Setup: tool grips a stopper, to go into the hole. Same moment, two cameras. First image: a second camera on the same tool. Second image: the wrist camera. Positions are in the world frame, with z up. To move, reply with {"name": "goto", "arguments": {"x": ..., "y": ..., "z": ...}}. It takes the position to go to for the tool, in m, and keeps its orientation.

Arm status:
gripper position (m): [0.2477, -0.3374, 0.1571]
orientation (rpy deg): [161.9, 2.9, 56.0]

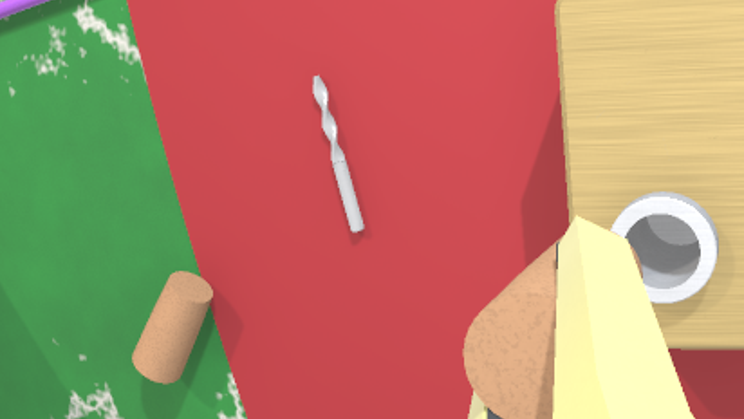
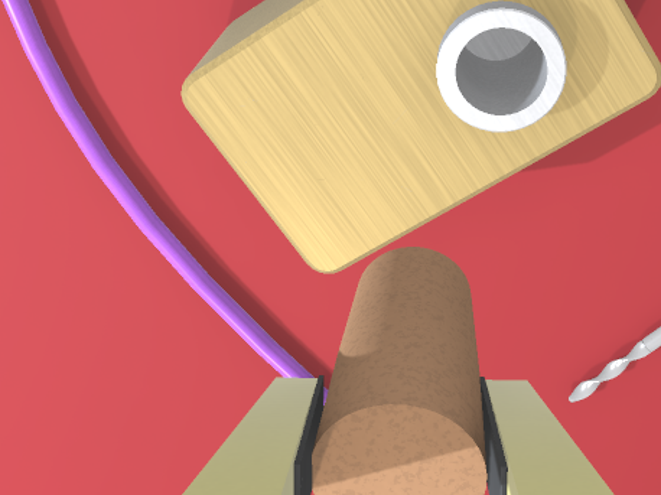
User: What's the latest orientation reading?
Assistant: [161.9, 2.9, 56.0]
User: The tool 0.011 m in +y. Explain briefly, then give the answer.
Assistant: Now at [0.2477, -0.3374, 0.1571]
Move by [0.0000, 0.0110, 0.0000]
x: 0.2477 + 0.0000 = 0.2477
y: -0.3374 + 0.0110 = -0.3264
z: 0.1571 + 0.0000 = 0.1571
=> {"name": "goto", "arguments": {"x": 0.2477, "y": -0.3264, "z": 0.1571}}
